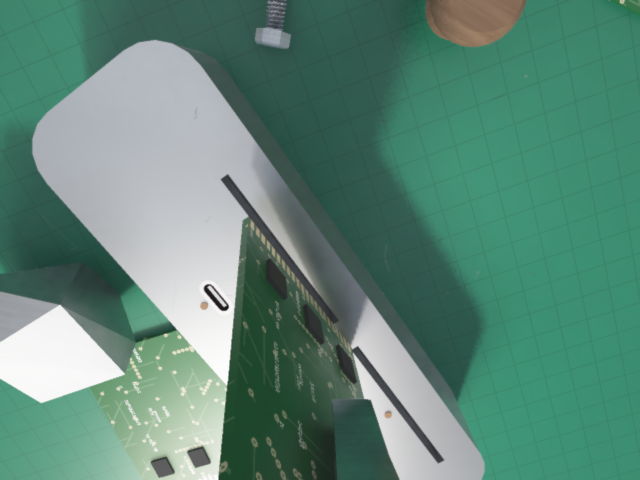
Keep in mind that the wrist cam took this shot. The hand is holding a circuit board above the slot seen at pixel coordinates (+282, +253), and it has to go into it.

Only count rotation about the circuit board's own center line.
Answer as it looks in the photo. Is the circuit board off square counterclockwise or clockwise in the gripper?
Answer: counterclockwise
